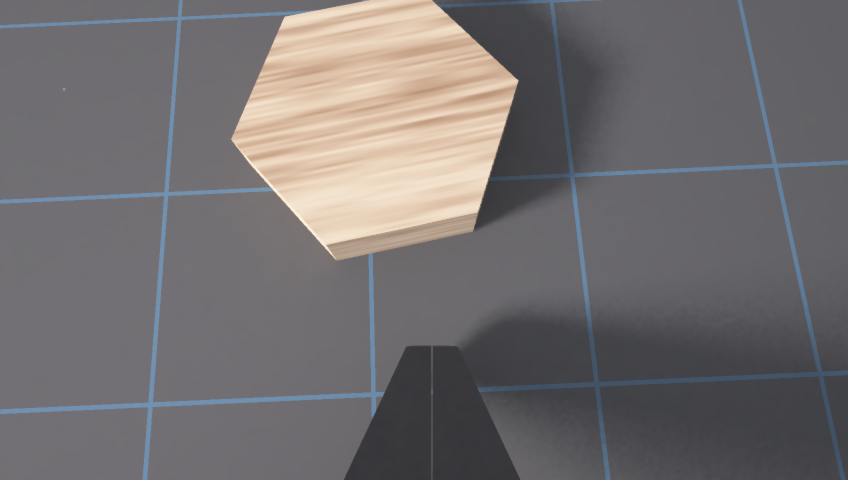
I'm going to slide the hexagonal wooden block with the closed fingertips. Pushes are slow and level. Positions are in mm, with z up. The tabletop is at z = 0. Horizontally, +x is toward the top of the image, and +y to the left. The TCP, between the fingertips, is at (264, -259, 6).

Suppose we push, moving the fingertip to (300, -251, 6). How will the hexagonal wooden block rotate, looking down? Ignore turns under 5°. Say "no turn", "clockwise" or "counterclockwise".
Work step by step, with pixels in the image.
The push goes from (432, 361) to (396, 192).
In the image, it goes mostly up.
The center of mass is at (379, 124).
The push's line passes through the center of mass.
Pushing up, through the center of mass, slides it with almost no turn.
Answer: no turn

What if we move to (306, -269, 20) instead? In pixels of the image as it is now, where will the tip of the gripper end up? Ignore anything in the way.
(483, 141)
